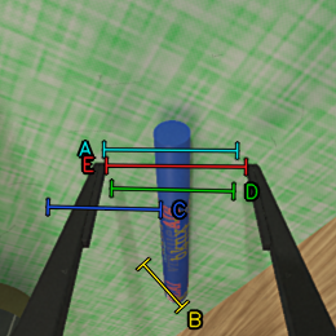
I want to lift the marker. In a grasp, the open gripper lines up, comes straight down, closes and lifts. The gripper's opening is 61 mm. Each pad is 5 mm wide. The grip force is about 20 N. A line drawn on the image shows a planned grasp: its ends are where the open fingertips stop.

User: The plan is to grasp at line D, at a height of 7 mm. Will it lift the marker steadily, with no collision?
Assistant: Yes
